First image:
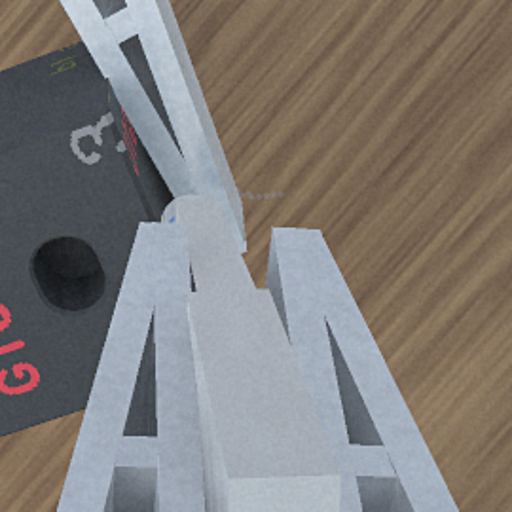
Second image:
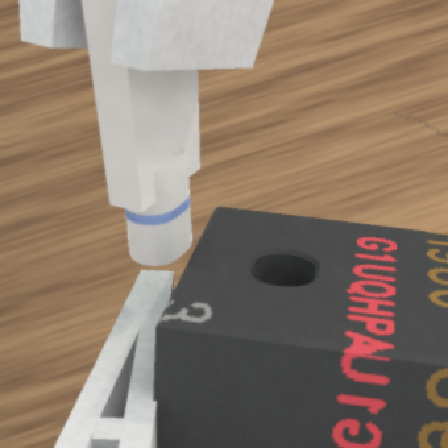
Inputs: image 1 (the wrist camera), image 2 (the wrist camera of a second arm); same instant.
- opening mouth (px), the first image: (69, 276)
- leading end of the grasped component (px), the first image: (189, 229)
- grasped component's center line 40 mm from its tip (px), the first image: (250, 458)
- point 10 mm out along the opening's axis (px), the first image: (66, 337)
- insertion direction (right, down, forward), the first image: [0.00, -0.40, 0.91]
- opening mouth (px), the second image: (283, 267)
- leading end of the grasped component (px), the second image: (161, 249)
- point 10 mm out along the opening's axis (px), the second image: (293, 158)
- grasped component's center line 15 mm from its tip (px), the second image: (148, 88)
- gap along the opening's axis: 0.6 mm
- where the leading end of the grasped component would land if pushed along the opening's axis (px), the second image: (161, 254)
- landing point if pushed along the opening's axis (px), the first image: (189, 226)
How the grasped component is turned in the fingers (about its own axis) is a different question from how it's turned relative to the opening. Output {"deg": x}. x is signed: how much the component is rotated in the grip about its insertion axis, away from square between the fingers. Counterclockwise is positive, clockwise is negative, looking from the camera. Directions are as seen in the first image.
{"deg": 4}
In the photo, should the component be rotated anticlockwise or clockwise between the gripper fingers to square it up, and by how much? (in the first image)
It should be rotated 4° clockwise between the fingers.
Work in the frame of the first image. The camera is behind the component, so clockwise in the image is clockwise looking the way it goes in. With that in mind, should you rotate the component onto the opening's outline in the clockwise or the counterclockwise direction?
Rotate it in the counterclockwise direction.
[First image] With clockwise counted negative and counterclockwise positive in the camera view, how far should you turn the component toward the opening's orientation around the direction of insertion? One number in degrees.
+20°
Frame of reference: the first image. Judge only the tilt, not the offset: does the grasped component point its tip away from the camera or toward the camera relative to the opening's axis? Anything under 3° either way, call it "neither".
away
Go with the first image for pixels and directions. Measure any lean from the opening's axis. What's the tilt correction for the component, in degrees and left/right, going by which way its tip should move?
2° right
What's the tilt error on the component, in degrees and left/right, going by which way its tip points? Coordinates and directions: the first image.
2° left
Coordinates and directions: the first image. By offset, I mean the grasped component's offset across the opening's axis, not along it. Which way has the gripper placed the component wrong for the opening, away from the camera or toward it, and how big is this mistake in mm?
Toward the camera, 4.2 mm.
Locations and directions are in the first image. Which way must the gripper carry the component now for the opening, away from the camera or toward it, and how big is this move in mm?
Away from the camera, 4.2 mm.
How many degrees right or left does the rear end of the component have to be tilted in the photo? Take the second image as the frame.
5° right.
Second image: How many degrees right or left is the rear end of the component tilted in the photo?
5° left.
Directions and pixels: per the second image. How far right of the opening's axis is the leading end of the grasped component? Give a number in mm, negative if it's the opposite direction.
-10.8
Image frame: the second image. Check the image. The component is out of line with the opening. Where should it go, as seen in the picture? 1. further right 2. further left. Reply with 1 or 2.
1
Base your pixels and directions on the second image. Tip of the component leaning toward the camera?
No
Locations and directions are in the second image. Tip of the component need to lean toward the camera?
Yes
